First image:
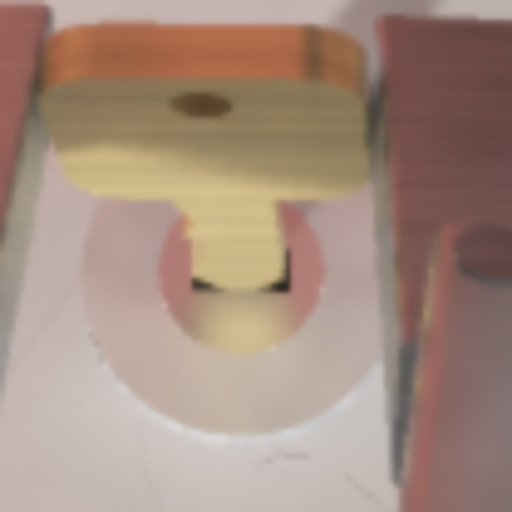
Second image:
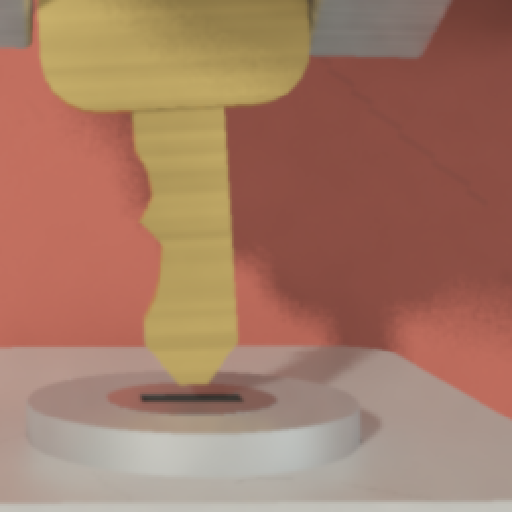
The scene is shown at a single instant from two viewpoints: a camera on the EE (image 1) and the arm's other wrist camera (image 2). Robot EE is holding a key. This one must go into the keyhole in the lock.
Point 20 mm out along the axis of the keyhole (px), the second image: (188, 141)
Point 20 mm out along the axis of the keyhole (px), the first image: (234, 183)
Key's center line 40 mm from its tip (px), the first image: (199, 64)
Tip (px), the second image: (191, 381)
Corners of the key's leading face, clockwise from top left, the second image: (176, 379), (204, 378), (207, 383), (179, 384)

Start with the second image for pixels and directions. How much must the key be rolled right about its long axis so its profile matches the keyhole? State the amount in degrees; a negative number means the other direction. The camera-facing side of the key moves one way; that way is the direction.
0.6
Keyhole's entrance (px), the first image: (241, 269)
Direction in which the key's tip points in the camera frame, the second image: [0.05, 1.00, -0.07]

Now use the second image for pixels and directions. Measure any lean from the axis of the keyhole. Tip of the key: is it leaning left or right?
Right.

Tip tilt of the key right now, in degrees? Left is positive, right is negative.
-2.6°
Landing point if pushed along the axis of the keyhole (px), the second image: (192, 400)
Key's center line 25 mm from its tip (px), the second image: (173, 60)
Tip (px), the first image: (240, 273)
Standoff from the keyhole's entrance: 1.4 mm
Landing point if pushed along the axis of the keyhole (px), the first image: (241, 278)

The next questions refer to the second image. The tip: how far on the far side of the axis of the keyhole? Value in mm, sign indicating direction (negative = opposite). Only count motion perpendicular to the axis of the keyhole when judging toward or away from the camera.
-0.7
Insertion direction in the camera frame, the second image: [0.01, 1.00, -0.05]
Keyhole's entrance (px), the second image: (191, 398)
